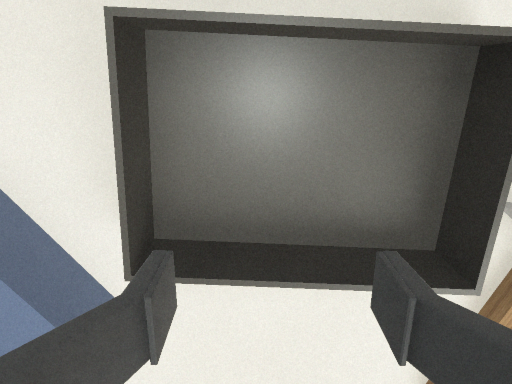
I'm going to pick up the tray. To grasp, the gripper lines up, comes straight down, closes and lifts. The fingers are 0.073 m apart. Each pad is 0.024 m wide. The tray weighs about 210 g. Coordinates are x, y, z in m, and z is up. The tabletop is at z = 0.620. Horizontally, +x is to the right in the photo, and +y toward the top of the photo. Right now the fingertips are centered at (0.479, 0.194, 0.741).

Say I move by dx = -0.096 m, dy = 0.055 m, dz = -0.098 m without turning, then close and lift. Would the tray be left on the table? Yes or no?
No

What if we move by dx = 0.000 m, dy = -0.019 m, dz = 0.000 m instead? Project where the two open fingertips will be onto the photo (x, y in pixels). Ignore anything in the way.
(178, 321) and (368, 322)

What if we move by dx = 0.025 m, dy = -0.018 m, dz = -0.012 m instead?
(245, 300) and (420, 300)

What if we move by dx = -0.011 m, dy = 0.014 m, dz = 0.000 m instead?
(141, 243) and (345, 244)

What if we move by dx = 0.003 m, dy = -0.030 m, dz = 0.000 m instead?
(188, 345) and (373, 345)

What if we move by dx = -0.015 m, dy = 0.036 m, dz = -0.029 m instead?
(148, 165) and (323, 166)

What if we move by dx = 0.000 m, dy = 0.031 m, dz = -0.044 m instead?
(191, 169) and (349, 169)

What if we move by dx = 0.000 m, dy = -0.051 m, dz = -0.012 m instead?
(189, 365) and (352, 365)

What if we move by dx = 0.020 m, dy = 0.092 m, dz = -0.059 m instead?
(235, 27) and (398, 28)
